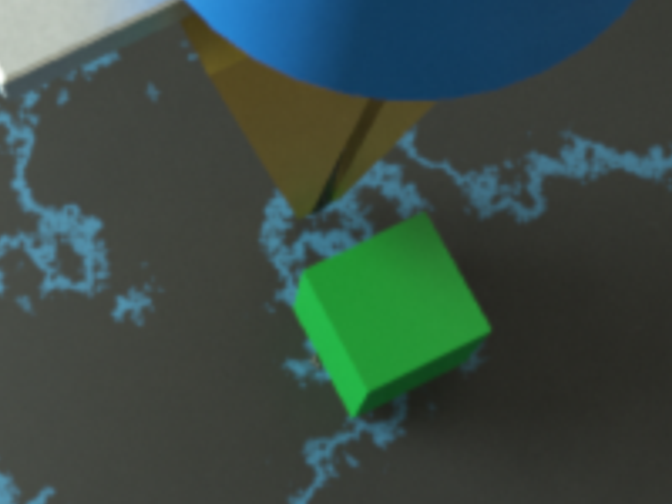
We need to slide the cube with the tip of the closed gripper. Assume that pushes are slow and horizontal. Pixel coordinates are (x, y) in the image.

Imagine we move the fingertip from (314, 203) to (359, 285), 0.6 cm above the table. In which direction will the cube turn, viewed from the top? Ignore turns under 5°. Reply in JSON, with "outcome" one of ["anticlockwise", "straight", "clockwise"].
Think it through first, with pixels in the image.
In the image, it goes mostly down.
The center of mass is at (387, 318). Projected to the push's height, it's at (382, 328).
The push's line passes through the center of mass.
Pushing down, through the center of mass, slides it with almost no turn.
Answer: {"outcome": "straight"}
